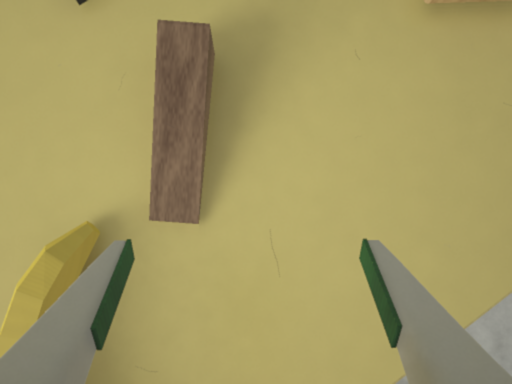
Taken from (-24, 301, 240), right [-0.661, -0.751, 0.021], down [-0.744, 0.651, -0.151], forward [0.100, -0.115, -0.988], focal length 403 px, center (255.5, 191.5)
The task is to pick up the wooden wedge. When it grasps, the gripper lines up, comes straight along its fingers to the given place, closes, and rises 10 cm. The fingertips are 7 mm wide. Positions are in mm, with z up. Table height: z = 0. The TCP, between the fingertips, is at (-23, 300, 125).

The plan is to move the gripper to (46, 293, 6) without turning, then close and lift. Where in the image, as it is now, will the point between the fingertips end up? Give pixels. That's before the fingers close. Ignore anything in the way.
(179, 155)

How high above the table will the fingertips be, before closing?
6 mm

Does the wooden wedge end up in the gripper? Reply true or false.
true
